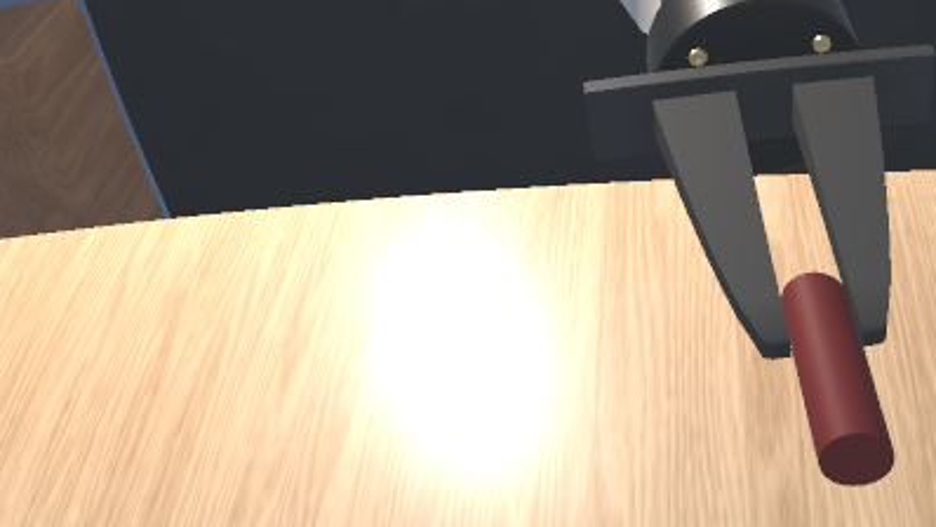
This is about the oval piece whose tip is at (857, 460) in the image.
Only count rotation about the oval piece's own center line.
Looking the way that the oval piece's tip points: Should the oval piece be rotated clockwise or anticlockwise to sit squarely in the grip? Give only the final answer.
Anticlockwise

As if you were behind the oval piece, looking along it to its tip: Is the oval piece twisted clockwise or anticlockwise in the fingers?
Clockwise

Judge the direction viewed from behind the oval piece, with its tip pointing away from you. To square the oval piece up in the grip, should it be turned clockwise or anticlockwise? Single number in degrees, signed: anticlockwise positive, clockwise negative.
+21.4

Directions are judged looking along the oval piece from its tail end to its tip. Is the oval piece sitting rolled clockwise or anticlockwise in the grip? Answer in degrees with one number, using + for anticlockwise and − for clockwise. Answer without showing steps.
-21.4
